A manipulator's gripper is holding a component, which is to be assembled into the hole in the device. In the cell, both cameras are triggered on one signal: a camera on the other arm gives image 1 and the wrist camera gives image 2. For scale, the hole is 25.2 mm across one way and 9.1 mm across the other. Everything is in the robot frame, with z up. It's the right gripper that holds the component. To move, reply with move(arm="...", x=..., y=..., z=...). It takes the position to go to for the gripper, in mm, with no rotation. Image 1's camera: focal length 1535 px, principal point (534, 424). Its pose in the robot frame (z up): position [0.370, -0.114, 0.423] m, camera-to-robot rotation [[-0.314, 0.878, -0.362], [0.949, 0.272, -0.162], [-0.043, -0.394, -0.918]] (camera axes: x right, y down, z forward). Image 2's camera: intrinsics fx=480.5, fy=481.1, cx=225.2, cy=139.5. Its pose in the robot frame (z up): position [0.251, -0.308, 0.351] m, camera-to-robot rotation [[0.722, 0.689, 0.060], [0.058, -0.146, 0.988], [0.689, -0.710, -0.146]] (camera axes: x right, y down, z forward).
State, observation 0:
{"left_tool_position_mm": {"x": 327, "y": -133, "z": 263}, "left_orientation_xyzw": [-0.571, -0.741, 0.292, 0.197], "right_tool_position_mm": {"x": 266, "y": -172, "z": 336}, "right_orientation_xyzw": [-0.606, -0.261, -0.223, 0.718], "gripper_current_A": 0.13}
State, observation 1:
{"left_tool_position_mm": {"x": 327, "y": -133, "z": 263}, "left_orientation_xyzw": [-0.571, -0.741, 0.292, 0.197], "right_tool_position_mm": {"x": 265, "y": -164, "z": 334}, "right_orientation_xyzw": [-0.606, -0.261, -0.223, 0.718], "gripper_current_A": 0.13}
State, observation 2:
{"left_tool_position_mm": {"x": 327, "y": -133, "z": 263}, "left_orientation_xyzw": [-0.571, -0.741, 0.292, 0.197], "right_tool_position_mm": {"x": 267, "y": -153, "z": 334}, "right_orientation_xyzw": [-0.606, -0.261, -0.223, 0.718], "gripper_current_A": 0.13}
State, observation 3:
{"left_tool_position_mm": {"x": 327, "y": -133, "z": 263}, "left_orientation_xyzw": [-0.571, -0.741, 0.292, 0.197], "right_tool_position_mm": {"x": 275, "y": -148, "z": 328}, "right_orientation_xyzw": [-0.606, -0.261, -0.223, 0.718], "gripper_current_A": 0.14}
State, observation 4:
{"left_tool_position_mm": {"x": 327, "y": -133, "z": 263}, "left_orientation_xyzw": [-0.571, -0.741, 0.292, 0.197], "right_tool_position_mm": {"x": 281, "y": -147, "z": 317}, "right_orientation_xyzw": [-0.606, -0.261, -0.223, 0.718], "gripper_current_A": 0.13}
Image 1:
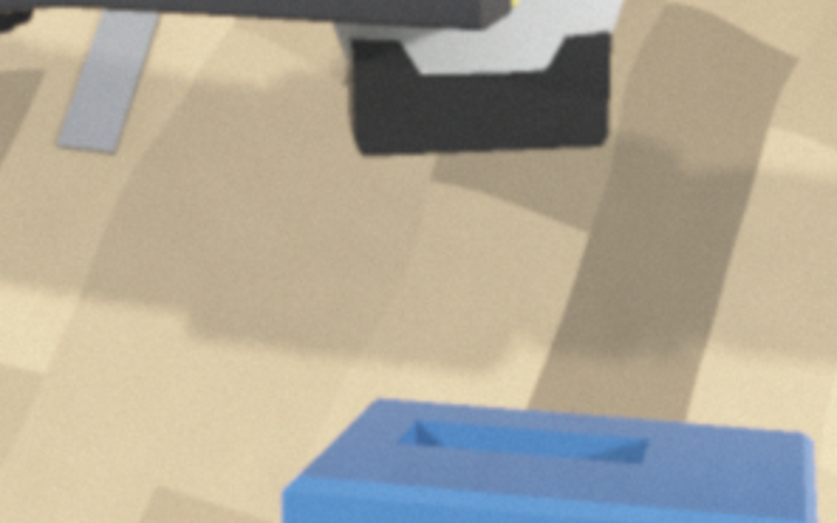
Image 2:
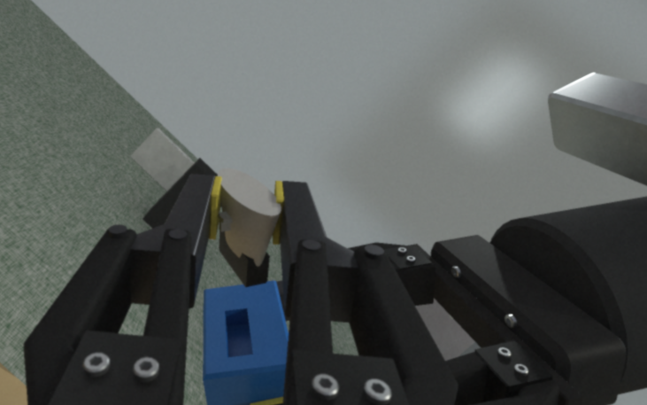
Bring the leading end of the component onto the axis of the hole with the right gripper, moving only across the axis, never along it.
move(arm="right", x=277, y=-142, z=314)
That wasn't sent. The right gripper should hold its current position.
move(arm="right", x=281, y=-147, z=317)
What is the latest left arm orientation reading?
[-0.571, -0.741, 0.292, 0.197]
